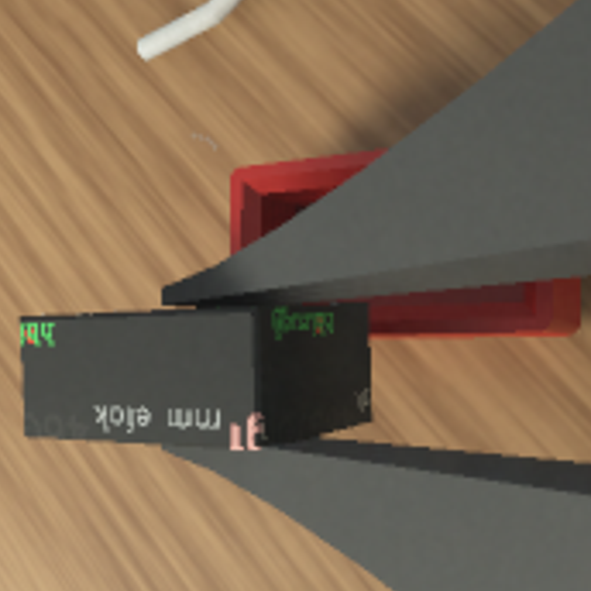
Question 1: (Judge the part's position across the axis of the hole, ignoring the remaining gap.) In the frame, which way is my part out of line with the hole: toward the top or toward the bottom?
bottom
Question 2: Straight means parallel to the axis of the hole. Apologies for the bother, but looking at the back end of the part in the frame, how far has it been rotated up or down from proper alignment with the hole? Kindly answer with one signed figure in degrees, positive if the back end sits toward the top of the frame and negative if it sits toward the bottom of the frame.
-5°
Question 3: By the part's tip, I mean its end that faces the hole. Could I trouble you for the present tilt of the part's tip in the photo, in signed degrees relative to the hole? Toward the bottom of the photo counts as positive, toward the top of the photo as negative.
-5°
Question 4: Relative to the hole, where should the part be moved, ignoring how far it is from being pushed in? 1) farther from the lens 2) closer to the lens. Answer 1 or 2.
2
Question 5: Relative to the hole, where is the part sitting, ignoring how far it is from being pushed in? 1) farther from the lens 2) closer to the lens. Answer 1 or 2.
1
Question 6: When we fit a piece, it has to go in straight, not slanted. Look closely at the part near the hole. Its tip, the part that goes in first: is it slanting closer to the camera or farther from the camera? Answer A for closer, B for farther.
A
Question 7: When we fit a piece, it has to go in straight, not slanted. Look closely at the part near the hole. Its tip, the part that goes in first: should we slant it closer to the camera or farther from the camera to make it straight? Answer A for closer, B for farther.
B
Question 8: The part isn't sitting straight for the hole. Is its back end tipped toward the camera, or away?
Away
